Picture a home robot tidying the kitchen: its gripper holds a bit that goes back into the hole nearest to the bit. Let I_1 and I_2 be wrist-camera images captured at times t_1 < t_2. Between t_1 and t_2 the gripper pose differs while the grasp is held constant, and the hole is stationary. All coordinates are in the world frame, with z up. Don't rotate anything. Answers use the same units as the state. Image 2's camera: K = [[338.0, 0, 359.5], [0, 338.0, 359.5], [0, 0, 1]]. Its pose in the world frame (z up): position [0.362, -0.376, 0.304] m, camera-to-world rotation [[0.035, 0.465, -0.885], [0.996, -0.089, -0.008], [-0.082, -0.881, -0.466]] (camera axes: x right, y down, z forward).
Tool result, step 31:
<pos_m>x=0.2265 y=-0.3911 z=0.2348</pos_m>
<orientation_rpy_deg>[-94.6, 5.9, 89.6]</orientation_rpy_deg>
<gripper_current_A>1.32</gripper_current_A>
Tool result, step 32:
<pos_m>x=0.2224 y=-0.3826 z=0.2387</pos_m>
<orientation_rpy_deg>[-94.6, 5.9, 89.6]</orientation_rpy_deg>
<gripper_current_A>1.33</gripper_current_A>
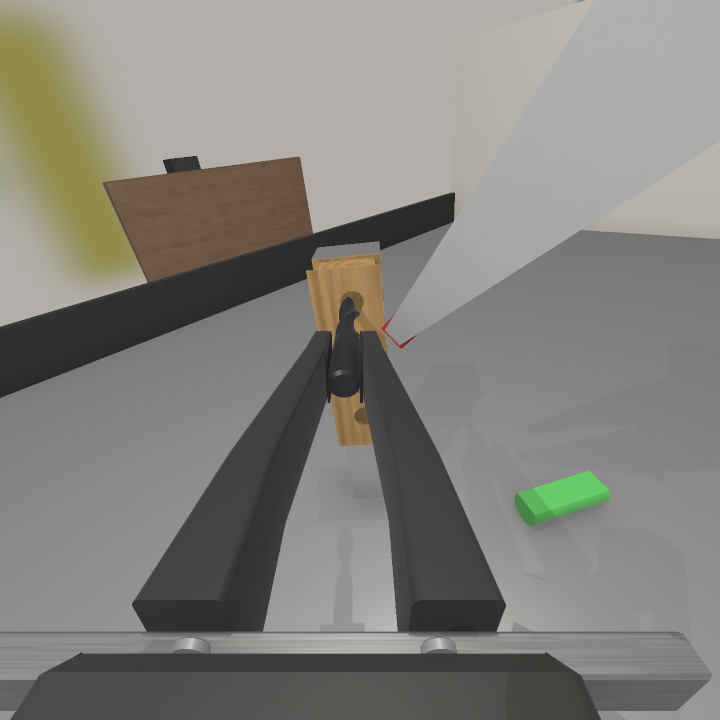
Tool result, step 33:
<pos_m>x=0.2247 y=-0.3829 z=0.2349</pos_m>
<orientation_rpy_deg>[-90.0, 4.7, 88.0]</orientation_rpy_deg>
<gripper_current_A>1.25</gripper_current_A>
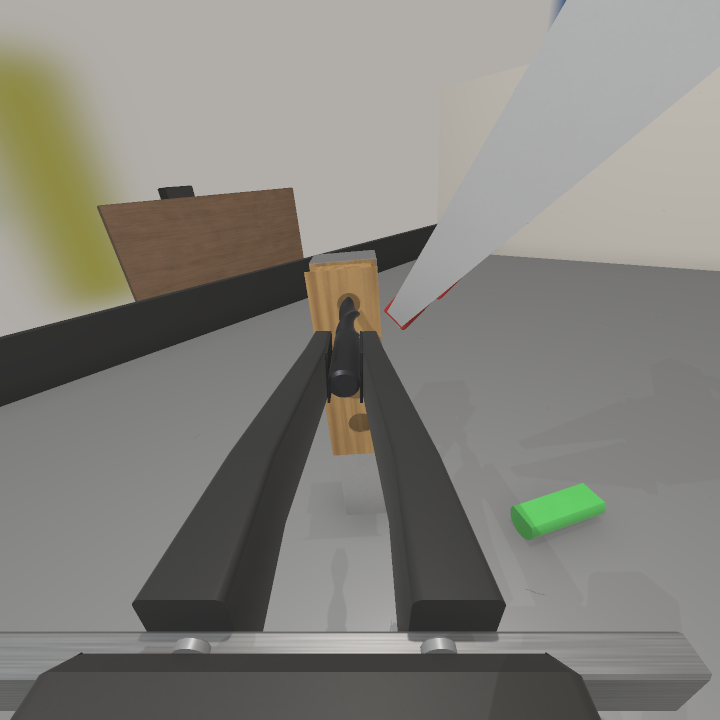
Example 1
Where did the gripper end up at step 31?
x=0.2265 y=-0.3911 z=0.2348
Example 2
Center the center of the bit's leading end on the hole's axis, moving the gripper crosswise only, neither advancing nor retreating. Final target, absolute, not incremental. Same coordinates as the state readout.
x=0.2247 y=-0.3838 z=0.2329
